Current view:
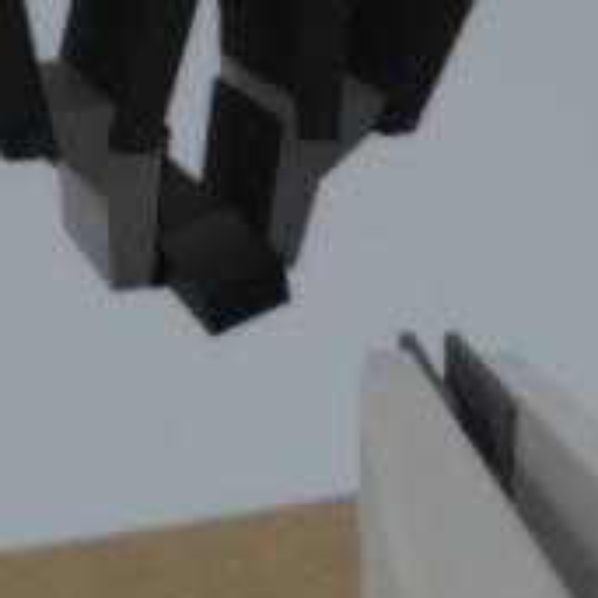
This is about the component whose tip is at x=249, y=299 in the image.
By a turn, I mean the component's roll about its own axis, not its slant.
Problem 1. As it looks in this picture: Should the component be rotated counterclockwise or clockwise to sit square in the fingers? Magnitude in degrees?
clockwise, 18°
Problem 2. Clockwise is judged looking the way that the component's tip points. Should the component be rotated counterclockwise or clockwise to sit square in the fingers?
counterclockwise
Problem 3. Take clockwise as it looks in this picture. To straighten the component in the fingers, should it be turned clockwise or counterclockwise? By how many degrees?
clockwise, 18°
